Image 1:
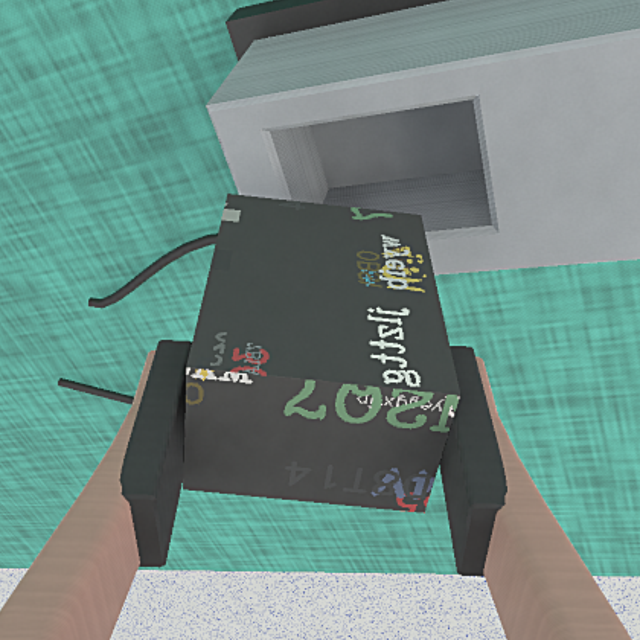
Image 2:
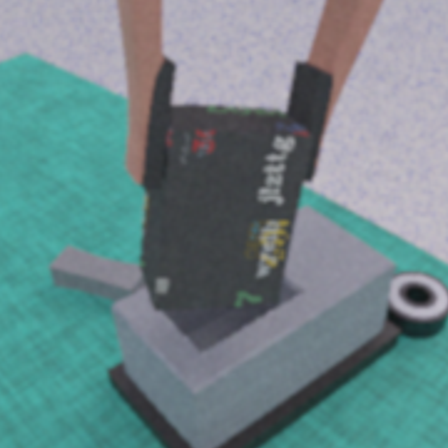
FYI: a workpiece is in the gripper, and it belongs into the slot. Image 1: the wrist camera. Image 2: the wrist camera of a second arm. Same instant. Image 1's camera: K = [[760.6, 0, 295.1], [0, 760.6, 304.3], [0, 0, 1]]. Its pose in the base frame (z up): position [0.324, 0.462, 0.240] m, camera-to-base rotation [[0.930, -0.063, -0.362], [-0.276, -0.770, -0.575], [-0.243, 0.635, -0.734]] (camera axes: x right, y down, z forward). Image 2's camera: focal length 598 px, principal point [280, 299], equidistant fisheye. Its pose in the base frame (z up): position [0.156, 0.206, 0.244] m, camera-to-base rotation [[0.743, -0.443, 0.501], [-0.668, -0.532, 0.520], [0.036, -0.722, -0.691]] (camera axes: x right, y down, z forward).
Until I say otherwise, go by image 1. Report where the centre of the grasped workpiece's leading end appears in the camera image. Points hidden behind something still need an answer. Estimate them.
[317, 258]
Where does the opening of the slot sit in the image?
[380, 181]
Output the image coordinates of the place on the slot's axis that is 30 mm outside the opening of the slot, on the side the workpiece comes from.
[360, 245]
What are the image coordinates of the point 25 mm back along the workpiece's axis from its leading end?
[316, 312]
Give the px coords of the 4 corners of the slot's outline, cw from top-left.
[268, 134], [472, 102], [491, 228], [305, 246]
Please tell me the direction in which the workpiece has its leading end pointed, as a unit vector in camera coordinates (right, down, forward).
[0.03, -0.57, 0.82]
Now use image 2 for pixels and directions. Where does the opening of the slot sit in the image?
[226, 295]
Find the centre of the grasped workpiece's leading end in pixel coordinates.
[207, 284]
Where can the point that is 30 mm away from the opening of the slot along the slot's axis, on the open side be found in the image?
[224, 243]
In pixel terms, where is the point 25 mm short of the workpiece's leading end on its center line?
[214, 229]
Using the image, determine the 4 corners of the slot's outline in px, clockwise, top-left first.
[151, 300], [246, 250], [299, 291], [202, 349]
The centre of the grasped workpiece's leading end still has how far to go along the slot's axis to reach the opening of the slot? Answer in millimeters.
21.7 mm
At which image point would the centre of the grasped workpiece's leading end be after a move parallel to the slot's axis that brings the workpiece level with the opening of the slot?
[209, 322]
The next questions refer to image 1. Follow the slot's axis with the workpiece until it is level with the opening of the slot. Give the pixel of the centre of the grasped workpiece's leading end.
[333, 213]
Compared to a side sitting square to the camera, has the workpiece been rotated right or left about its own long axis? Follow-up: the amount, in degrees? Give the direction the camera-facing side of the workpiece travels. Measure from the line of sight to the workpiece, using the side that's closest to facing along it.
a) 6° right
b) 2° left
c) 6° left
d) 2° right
a
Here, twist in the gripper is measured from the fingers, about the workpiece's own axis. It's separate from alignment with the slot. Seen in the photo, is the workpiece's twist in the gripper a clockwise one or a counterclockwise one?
It's a clockwise twist.
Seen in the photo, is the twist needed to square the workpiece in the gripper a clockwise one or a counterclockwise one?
It's a counterclockwise twist.
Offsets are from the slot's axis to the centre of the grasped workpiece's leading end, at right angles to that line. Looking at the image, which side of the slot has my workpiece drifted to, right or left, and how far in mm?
Left, 9.4 mm
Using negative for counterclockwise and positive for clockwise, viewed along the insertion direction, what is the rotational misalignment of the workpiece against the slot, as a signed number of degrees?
+22°
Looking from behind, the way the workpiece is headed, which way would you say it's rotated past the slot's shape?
Clockwise.
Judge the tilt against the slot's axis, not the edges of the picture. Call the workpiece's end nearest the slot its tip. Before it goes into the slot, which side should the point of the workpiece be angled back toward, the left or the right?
It should be angled back toward the right.
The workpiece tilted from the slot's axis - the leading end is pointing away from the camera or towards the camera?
away
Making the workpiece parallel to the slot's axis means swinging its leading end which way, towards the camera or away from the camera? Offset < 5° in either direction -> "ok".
towards
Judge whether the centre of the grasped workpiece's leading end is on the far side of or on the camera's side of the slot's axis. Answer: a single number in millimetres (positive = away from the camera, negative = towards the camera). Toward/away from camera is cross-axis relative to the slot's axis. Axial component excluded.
+15.0
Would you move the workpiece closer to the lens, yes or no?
Yes
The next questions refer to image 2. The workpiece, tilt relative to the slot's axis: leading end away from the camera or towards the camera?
towards
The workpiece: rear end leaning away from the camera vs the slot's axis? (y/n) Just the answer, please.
yes
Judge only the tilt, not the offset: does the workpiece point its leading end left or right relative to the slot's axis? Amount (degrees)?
9° left
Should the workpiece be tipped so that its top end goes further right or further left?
left
